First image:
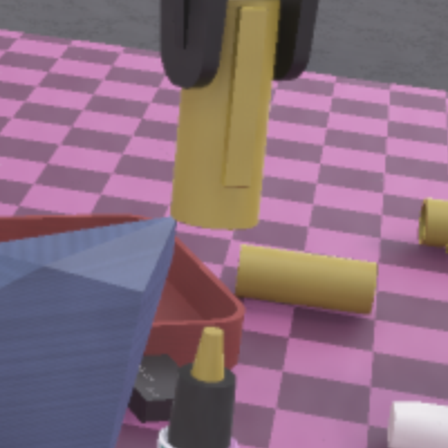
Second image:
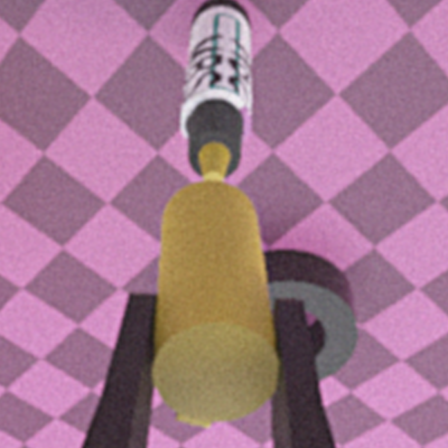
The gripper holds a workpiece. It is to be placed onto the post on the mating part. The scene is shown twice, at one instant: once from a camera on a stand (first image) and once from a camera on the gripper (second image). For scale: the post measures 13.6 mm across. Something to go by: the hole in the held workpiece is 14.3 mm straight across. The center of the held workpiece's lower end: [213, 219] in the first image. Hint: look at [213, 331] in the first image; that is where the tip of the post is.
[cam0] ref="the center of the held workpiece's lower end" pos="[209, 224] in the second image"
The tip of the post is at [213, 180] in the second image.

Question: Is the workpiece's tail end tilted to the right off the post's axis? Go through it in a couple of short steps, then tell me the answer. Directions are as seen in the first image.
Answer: Leading end at [213, 219]
30 mm back along its center line: [227, 75]
If it were straight, that would be at [232, 80]
The difference has a component of 5.7 px to the left
At about 5.01 px/mm, that's 5.7 / 5.01 = 1.1 mm
Its tail end leans asin(1.1 / 30) = 2° that way, so its leading end points to the right
Answer: no
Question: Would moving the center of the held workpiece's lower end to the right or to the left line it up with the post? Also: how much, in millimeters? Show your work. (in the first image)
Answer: Leading end at [213, 219], post at [213, 331]
Gap along the axis ≈ 23.3 mm
Pushed straight on, it lands at [200, 322]
Its miss has a component of 14.1 px to the left
Scale that way ≈ 4.83 px/mm
Offset = 14.1 / 4.83 = 2.9 mm
Answer: right, 2.9 mm
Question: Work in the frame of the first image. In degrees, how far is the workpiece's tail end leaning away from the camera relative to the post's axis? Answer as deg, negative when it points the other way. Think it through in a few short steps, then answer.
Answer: If it were straight, the workpiece would be seen about 70° from end-on
It's seen about 77° from end-on
Its tail end leans 77 - 70 = 7° further from the camera, so its leading end points nearer to the camera
Answer: 7
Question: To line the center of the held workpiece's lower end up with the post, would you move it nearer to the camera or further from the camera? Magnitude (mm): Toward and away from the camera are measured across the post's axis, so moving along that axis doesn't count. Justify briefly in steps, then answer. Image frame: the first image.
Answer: The first image: leading end at [213, 219], post at [213, 331]
The second image: leading end at [209, 224], post at [213, 180]
Let g be the gap along the axis, d the offset away from the first image's camera, and s the offset to the right in the first image
s ≈ -2.9 mm
In the first image it looks 22.7 mm out along the axis: 0.92 g + 0.4 d = 22.7
In the second image it looks 8.1 mm out along the axis: 0.51 g - 0.68 d + 0.52 s = 8.1
Solving: g = 23.2 mm, d = 3.3 mm
Answer: nearer, 3.3 mm
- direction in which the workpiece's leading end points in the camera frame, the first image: [-0.06, 0.98, 0.20]
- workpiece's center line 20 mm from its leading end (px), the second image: [211, 278]
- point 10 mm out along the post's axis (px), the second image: [211, 205]
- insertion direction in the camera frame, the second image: [0.03, -0.72, 0.69]
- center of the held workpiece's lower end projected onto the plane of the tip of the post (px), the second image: [212, 161]
